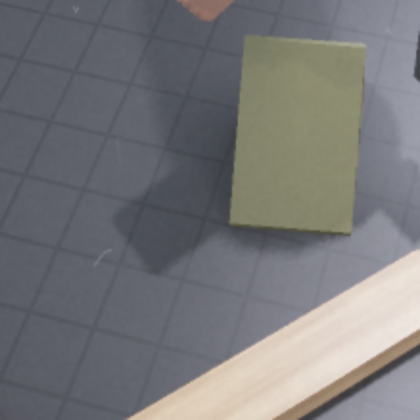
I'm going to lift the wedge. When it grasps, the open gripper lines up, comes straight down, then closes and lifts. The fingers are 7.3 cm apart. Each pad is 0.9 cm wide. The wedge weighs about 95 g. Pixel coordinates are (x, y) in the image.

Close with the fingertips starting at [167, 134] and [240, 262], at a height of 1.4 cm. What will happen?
The fingers miss it, and close on air.
